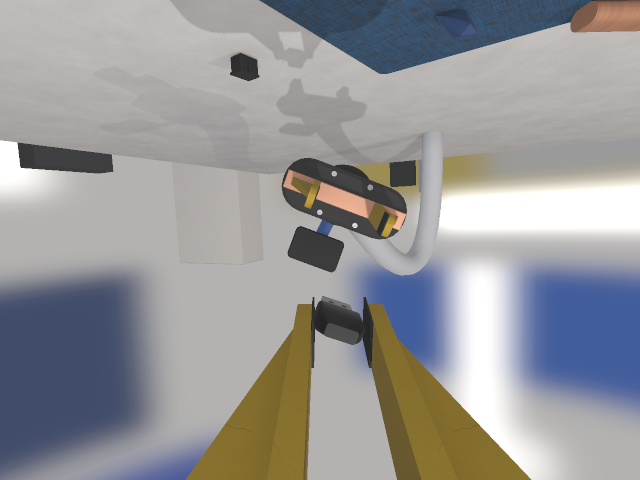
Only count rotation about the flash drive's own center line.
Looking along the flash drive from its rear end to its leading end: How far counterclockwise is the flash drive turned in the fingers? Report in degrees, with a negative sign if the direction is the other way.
-20
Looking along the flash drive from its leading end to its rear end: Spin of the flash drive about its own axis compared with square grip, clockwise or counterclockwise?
Counterclockwise
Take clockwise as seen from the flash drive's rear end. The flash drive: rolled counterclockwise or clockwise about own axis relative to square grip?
Clockwise
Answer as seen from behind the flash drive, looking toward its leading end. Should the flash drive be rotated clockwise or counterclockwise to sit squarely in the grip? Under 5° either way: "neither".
Counterclockwise
